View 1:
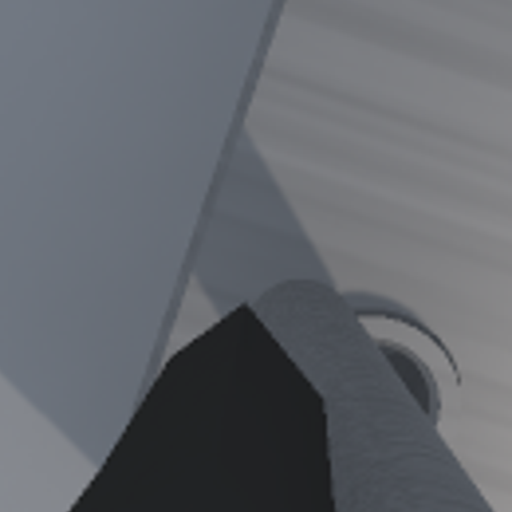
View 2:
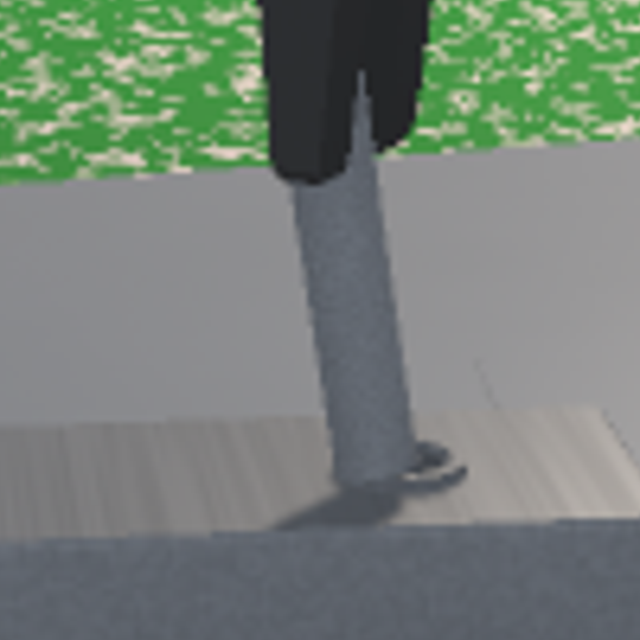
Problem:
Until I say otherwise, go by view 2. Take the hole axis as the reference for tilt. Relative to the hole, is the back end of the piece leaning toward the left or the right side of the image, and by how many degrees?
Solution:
Toward the left side, 11 degrees

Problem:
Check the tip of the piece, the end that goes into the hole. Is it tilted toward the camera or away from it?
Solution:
Toward the camera

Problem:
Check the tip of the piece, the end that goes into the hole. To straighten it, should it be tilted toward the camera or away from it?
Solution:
Away from it

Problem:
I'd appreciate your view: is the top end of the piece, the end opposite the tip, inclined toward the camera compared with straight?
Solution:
No

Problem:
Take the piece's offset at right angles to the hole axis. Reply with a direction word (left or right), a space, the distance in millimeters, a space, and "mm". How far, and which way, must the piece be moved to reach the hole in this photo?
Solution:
right 2.3 mm

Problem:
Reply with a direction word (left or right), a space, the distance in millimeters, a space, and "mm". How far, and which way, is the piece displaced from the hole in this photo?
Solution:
left 2.3 mm

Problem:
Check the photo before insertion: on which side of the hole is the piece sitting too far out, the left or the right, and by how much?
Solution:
The left, 2.3 mm

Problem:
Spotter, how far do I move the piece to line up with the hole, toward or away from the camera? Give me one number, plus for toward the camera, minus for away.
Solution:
-6.7 mm

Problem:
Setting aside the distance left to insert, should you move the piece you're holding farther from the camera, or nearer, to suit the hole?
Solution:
Farther

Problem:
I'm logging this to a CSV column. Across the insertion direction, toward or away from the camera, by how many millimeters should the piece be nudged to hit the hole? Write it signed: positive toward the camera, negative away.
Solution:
-6.7
